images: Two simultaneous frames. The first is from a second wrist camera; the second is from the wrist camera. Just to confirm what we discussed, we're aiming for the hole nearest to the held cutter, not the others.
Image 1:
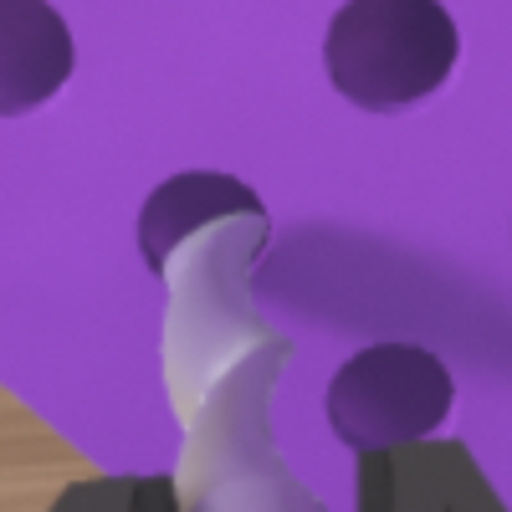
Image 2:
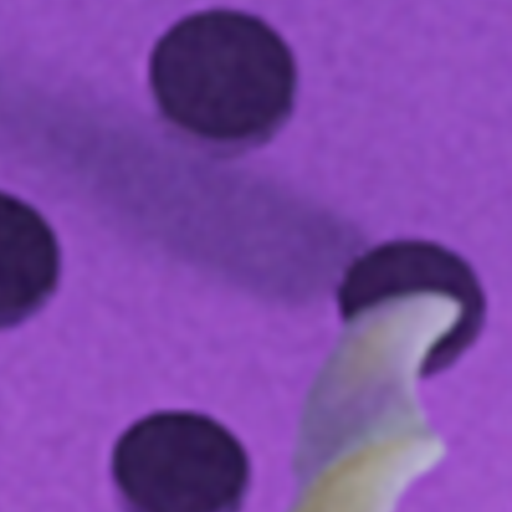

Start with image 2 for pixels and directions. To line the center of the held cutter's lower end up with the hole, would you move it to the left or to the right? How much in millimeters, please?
0.8 mm right
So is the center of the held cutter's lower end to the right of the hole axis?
no
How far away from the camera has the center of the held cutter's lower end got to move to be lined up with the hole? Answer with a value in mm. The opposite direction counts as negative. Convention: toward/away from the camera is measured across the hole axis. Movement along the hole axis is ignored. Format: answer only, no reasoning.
+0.1
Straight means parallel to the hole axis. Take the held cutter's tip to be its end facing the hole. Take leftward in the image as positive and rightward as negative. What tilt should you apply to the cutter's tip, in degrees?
6°
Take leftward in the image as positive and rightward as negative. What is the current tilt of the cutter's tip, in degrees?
-6°
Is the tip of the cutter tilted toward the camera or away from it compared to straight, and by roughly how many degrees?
Away from the camera, 2°
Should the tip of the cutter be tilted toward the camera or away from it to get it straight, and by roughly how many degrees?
Toward the camera, 2°
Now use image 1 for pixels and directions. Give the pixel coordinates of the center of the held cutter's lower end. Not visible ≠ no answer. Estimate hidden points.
[215, 248]
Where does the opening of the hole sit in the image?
[204, 233]
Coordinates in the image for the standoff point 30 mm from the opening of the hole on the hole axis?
[172, 445]
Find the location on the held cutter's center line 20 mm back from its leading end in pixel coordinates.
[233, 386]
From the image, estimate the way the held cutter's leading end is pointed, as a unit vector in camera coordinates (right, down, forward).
[-0.10, -0.32, 0.94]
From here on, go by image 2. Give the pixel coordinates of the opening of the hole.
[409, 308]
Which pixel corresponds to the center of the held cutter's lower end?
[395, 326]
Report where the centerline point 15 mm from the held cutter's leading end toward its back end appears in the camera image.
[370, 435]
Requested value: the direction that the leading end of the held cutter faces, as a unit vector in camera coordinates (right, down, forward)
[0.10, -0.30, 0.95]
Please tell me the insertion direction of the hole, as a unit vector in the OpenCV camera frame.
[0.00, -0.32, 0.95]
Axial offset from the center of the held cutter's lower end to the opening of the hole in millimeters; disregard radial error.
2.7 mm
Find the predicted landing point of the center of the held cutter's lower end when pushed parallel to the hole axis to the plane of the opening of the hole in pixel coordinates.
[395, 307]
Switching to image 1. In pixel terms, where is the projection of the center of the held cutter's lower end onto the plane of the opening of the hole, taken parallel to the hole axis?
[217, 232]
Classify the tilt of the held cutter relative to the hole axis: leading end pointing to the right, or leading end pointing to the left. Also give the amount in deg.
6 deg left
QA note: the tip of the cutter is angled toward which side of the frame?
Left
